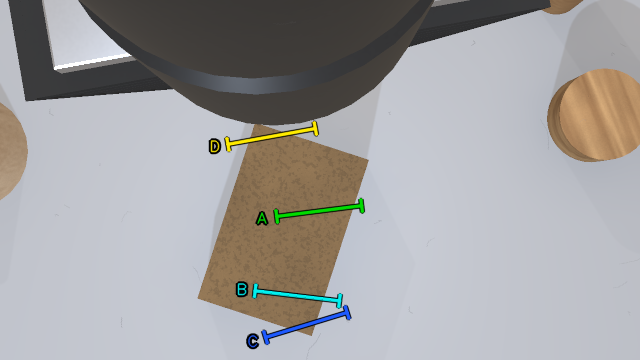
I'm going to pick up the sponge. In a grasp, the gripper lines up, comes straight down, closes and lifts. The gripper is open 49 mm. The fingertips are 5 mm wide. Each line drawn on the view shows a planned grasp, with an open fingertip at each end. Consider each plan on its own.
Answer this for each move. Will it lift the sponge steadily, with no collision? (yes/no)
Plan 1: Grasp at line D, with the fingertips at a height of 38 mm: no
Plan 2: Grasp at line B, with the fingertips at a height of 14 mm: no
